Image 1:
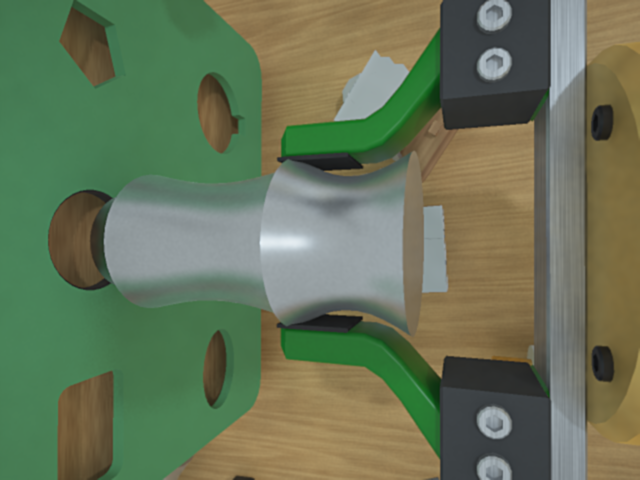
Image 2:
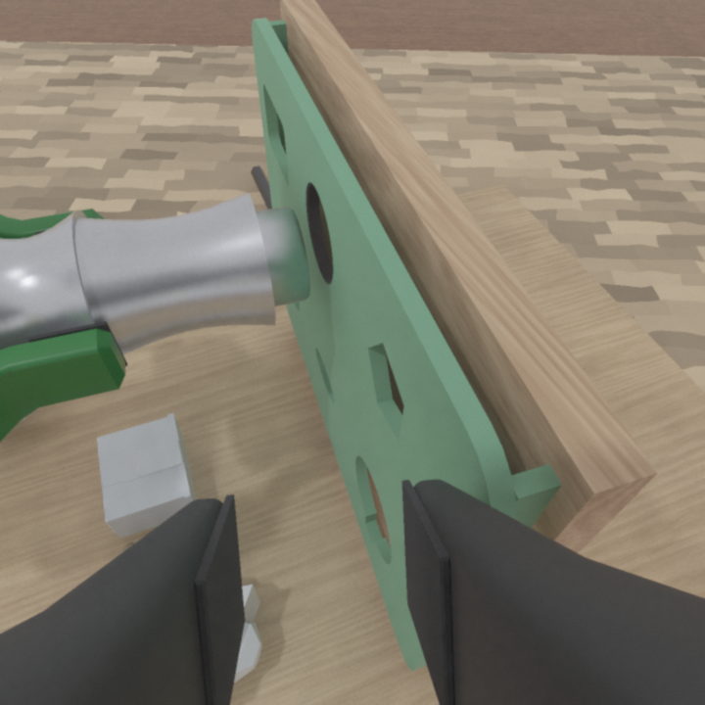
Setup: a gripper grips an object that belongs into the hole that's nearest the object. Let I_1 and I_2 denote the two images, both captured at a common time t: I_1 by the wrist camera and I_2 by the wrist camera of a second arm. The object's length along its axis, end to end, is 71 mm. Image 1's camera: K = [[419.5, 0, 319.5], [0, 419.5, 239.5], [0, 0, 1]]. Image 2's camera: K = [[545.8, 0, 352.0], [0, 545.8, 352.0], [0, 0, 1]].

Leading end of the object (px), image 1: [126, 241]
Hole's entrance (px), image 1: [94, 240]
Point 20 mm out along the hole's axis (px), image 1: [163, 240]
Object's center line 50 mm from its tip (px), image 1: [315, 242]
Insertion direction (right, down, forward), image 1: [-0.95, 0.00, 0.31]
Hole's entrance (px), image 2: [318, 234]
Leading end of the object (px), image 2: [299, 253]
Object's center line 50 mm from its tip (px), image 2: [83, 292]
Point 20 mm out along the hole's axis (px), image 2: [235, 250]
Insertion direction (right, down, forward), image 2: [0.95, -0.23, 0.20]
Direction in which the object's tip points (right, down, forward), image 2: [0.95, -0.21, 0.21]
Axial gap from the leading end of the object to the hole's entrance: 5.2 mm
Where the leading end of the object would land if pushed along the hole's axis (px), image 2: [319, 249]
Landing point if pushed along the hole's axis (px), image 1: [110, 241]
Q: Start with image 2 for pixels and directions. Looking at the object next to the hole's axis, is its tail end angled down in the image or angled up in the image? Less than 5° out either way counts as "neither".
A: neither
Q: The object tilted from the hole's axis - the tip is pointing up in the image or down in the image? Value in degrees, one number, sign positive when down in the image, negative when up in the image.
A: 1
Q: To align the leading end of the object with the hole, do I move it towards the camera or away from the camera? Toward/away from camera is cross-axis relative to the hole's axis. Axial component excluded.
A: Towards
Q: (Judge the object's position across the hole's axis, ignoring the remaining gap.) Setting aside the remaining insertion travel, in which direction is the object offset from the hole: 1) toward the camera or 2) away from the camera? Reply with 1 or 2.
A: 2
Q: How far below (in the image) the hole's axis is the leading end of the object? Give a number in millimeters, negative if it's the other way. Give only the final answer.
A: 3.6
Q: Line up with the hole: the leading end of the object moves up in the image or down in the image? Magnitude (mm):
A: Up, 3.6 mm
